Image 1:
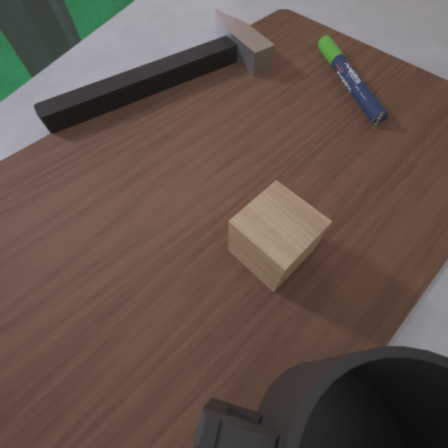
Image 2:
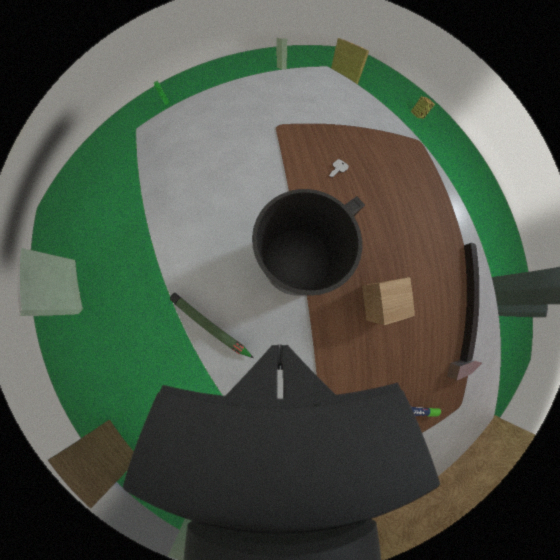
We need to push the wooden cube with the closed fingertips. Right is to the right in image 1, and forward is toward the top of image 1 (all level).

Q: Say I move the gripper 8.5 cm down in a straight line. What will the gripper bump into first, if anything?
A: Nothing
